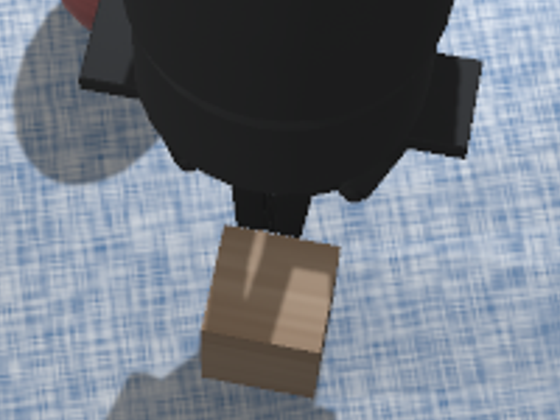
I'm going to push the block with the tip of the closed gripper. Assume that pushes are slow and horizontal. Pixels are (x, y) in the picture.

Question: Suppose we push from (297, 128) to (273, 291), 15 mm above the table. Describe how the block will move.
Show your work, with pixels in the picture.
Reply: In the picture, it goes mostly down.
The center of mass is at (269, 312).
The push's line passes through the center of mass.
Pushing down, through the center of mass, slides it with almost no turn.
Answer: It slides along with almost no turn.
